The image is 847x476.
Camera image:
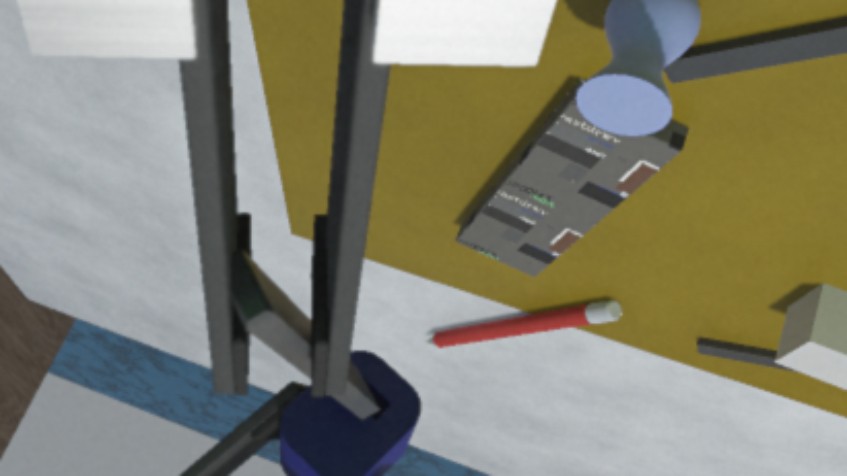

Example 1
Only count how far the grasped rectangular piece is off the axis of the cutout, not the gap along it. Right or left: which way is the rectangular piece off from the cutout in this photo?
It's off to the left.
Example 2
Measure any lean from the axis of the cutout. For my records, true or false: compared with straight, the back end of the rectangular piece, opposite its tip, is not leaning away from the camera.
True
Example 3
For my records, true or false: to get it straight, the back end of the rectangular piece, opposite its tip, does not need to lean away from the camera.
False
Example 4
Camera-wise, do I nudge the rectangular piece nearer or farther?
farther
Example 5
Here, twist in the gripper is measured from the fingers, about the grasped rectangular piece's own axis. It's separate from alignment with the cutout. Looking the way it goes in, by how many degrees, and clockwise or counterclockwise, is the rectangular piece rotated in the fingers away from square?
It's rotated 28° counterclockwise away from square.
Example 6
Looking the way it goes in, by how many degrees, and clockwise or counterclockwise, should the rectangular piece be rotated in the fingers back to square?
It should be rotated 28° clockwise back to square.
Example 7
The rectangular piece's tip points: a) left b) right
b
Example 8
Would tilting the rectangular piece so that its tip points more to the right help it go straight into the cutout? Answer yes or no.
no
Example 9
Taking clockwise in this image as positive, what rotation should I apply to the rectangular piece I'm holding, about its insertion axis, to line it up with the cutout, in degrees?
-19°
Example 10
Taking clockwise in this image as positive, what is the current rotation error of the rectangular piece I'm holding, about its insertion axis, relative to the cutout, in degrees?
+19°
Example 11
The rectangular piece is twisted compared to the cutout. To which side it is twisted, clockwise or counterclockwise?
Clockwise
